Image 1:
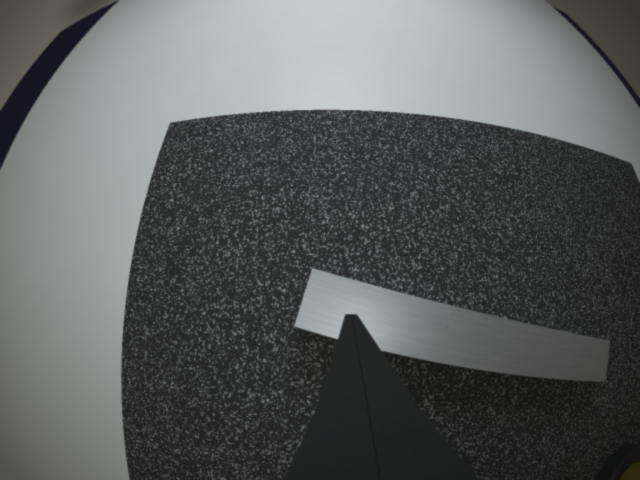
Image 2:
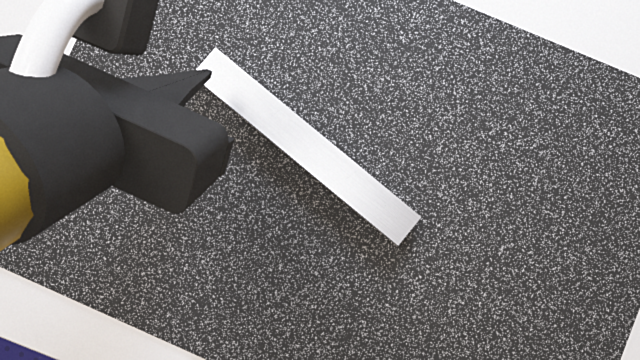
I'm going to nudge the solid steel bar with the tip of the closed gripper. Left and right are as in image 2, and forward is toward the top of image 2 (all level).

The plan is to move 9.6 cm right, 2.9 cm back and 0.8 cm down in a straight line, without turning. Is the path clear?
Yes
